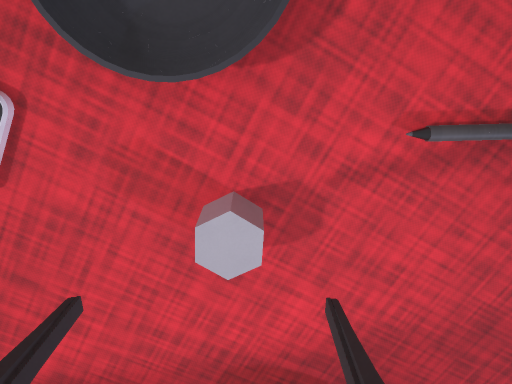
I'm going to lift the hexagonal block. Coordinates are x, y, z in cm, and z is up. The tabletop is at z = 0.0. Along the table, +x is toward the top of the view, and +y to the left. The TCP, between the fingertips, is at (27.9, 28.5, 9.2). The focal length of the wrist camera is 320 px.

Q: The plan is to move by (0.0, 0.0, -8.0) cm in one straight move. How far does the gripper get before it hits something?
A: All the way

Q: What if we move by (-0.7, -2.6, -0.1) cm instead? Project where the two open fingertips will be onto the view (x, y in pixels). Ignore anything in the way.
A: (149, 315) and (385, 316)

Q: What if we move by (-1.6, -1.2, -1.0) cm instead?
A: (127, 317) and (345, 318)

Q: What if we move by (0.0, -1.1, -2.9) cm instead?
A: (136, 263) and (336, 265)

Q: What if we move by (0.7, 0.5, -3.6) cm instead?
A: (105, 243) and (300, 245)
